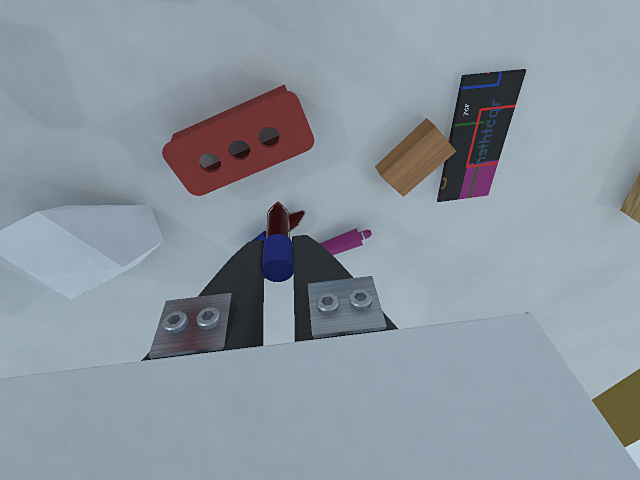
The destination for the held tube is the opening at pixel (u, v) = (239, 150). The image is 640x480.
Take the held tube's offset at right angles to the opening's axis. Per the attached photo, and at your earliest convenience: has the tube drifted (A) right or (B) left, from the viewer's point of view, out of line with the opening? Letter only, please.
A
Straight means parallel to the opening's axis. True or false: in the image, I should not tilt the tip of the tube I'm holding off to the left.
False
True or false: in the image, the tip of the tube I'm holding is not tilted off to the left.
True
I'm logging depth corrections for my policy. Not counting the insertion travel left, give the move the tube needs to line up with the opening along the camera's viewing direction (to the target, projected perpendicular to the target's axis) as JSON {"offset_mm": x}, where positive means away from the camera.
{"offset_mm": -12.5}
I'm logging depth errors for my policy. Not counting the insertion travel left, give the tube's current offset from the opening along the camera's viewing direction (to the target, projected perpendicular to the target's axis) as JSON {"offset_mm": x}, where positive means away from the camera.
{"offset_mm": 12.5}
